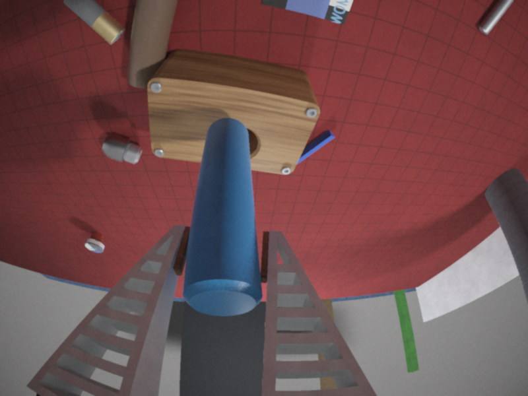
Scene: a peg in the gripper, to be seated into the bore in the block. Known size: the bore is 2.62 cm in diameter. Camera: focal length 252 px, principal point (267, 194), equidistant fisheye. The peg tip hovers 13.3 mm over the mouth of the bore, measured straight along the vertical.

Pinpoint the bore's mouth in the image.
(237, 144)
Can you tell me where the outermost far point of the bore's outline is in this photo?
(235, 159)
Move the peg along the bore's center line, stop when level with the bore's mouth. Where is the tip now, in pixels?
(229, 120)
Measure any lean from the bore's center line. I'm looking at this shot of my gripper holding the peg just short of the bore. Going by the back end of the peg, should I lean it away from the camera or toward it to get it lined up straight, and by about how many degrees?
Away from the camera, 10°
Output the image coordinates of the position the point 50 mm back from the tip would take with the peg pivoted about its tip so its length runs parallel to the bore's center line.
(218, 212)
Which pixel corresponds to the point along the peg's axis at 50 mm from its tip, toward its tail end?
(224, 198)
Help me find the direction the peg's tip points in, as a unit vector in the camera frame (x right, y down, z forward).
[-0.10, -0.67, 0.74]
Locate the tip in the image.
(227, 134)
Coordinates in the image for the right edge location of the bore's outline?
(257, 146)
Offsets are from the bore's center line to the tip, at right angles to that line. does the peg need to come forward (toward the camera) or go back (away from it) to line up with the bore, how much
back, 17.7 mm
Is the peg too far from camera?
No
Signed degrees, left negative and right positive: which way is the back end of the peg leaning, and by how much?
+2°
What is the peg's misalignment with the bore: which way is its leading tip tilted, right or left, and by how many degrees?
Left, 2 degrees
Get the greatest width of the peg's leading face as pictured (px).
34 px
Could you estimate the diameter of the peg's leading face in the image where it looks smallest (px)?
29 px
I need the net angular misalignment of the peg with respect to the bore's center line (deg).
10°
